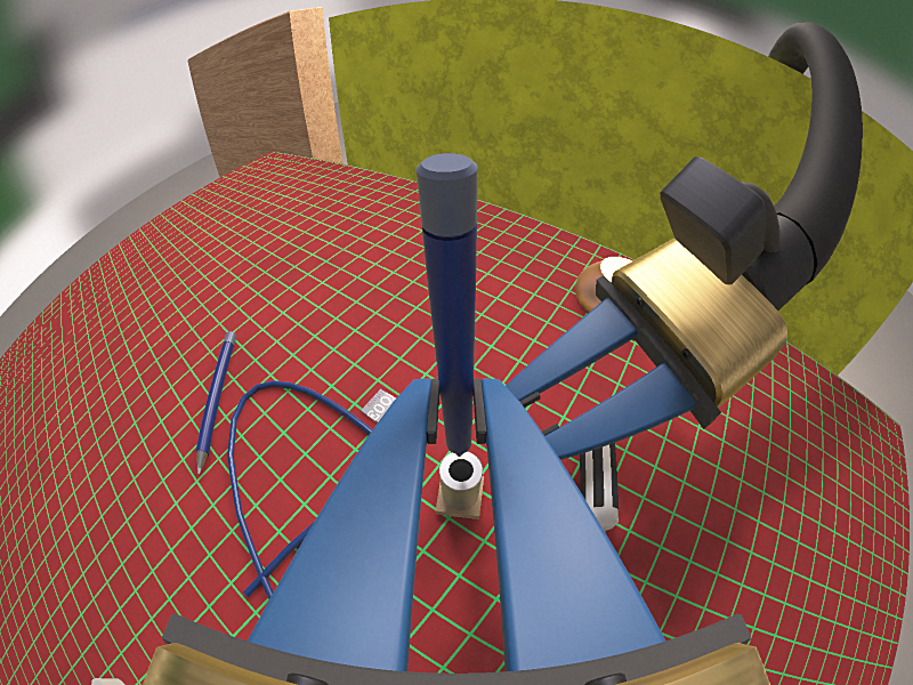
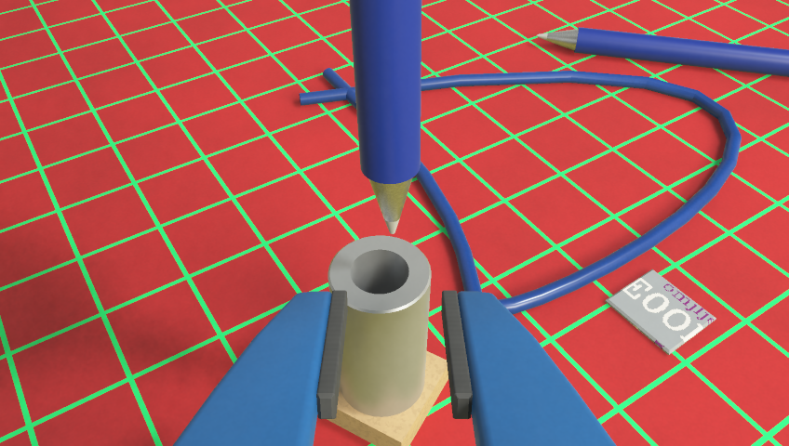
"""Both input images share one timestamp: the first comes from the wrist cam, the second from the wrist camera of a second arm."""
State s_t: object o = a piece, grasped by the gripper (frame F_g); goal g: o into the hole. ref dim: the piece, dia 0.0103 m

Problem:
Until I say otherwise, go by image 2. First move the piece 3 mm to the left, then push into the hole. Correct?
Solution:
Yes. It's already straight, so go ahead.
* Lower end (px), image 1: [459, 456]
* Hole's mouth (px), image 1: [461, 470]
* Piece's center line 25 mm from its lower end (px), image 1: [458, 433]
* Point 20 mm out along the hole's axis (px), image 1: [461, 453]
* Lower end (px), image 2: [392, 232]
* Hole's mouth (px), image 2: [379, 271]
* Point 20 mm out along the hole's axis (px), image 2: [378, 197]
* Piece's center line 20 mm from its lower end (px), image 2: [389, 145]
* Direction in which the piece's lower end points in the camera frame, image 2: [0.02, 0.73, 0.68]
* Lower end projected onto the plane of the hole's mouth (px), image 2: [392, 271]
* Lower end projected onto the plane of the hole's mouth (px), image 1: [459, 465]

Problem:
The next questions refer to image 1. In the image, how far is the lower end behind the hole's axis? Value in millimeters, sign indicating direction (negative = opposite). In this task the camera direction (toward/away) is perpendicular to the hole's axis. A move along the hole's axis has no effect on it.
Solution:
2
